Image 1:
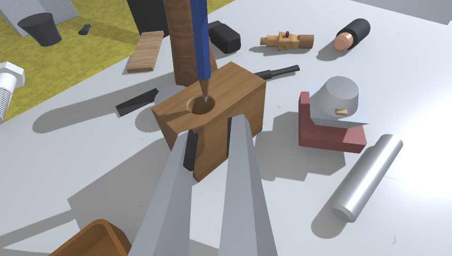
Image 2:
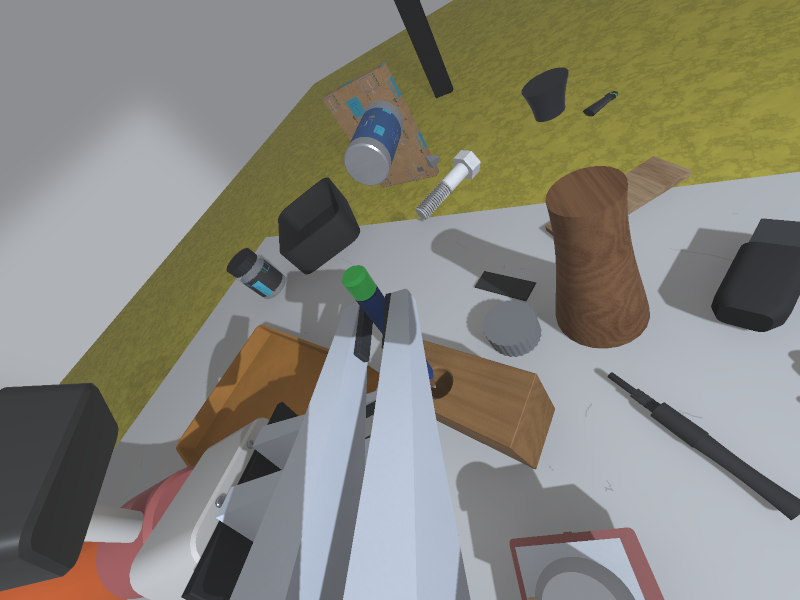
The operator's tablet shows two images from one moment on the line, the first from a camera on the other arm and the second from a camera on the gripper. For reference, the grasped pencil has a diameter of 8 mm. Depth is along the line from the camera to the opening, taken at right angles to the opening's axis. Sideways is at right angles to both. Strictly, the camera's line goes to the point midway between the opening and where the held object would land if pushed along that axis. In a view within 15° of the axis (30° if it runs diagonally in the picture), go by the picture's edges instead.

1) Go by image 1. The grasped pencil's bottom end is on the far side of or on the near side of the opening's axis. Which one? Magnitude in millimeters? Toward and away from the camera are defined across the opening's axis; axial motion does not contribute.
Near side, 1.9 mm
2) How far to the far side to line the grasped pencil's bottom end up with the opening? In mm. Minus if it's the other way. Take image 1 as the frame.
1.9
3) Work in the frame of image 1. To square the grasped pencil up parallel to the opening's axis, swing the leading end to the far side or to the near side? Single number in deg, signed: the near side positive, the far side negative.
-8
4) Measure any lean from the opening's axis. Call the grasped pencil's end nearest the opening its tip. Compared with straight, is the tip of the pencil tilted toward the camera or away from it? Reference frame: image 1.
The tip is tilted 8° toward the camera.
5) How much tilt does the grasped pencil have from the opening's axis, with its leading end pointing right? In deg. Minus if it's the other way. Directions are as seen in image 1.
-6
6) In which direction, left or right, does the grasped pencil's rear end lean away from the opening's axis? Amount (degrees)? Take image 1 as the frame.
Right, 6°
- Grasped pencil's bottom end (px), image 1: (205, 101)
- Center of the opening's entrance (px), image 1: (200, 104)
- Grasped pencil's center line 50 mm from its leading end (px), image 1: (198, 7)
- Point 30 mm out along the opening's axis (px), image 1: (191, 60)
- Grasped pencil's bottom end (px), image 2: (435, 387)
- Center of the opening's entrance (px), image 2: (437, 382)
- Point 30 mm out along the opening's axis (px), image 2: (409, 357)
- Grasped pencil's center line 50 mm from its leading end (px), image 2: (400, 340)
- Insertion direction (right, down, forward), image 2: [0.50, 0.54, 0.68]
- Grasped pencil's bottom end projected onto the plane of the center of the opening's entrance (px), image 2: (437, 389)
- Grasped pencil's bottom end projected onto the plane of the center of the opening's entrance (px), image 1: (206, 105)
